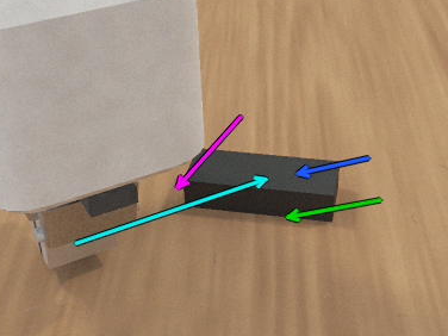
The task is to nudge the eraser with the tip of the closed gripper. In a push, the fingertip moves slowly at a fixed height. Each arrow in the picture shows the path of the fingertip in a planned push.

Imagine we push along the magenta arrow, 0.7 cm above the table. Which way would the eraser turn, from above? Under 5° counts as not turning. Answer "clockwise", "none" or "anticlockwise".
anticlockwise
